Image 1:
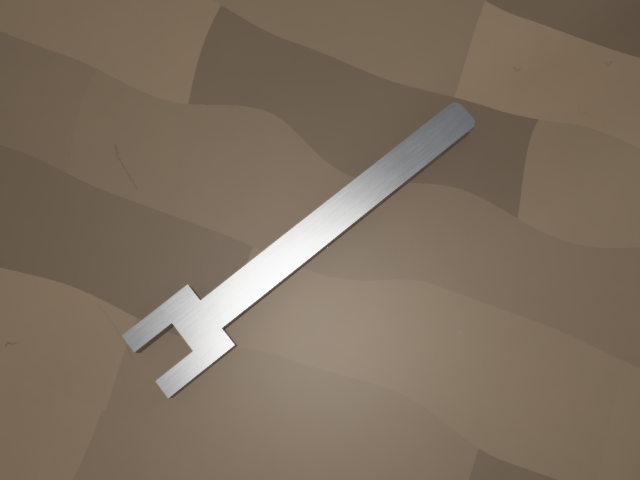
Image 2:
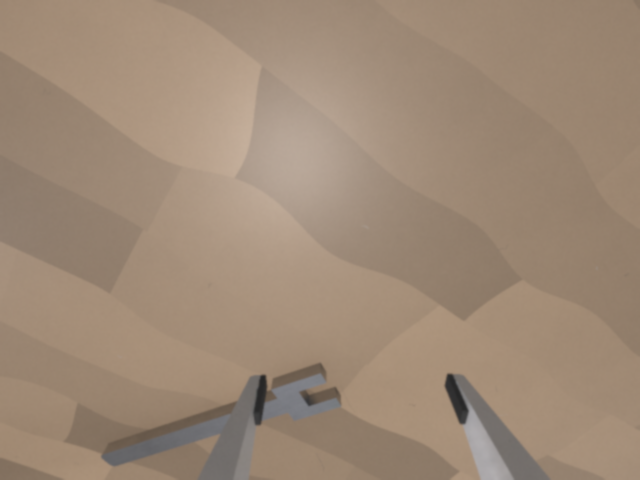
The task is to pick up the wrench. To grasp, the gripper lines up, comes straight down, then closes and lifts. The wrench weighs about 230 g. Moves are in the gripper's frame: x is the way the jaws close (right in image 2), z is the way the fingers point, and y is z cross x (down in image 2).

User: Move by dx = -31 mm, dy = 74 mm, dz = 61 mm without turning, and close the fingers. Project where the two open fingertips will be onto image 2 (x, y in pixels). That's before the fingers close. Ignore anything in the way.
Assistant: (242, 384) and (350, 383)

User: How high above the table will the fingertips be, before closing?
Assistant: 5 mm

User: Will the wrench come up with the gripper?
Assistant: Yes
